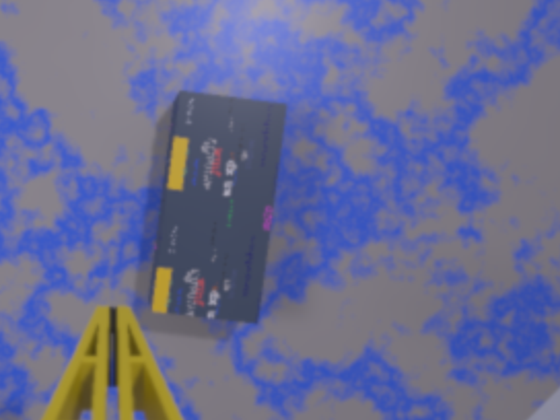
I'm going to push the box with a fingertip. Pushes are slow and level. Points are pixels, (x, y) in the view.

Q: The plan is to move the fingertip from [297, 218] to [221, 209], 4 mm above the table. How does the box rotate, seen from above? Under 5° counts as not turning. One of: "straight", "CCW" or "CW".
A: straight
